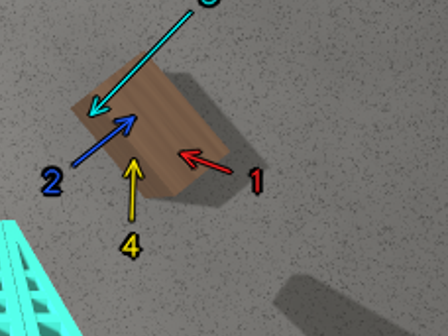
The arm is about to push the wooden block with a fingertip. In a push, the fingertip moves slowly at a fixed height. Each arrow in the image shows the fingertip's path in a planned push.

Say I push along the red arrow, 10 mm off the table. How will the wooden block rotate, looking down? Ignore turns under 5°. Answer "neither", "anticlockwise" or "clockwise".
neither
